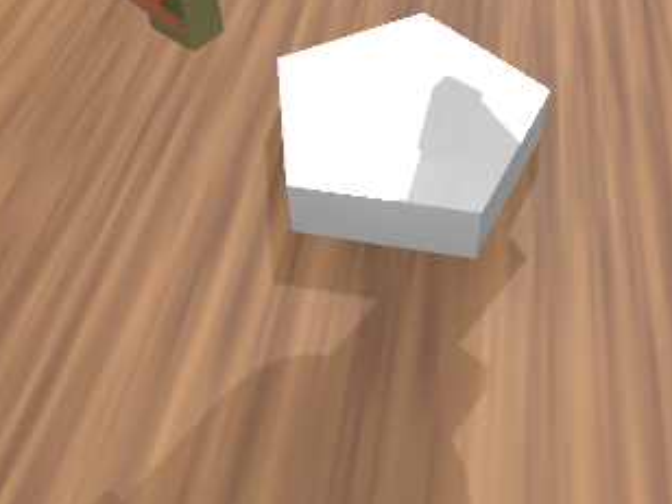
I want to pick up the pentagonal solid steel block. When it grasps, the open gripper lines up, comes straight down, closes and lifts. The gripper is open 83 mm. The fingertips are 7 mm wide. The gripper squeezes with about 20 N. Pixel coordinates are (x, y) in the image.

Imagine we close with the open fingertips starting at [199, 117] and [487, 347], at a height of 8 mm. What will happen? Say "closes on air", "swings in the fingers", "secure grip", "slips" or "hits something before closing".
slips
